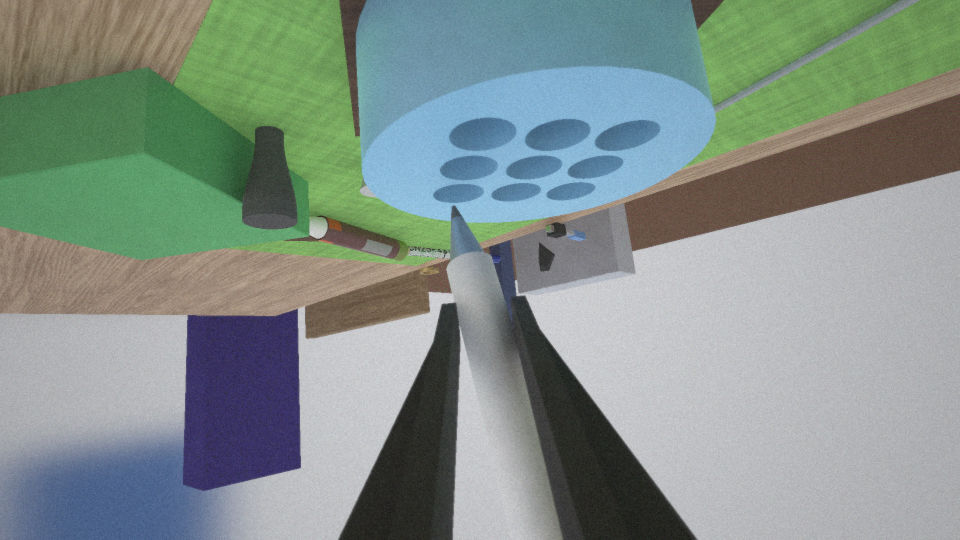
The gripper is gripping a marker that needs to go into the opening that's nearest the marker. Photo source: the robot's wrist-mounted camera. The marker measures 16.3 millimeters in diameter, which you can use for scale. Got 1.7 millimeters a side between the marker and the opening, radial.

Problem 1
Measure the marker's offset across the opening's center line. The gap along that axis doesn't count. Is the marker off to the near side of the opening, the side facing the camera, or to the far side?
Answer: near

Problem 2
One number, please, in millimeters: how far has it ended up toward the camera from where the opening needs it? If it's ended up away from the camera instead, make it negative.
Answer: +2.0 mm

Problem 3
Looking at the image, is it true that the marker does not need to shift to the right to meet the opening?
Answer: No

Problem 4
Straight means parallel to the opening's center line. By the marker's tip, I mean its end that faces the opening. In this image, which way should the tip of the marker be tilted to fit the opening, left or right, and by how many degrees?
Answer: Right, 8 degrees

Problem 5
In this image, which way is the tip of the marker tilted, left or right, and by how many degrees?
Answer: Left, 8 degrees

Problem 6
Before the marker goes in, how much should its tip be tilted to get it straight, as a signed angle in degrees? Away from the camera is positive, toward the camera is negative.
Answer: -20°

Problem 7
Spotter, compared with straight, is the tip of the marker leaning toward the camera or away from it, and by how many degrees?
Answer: Away from the camera, 20°
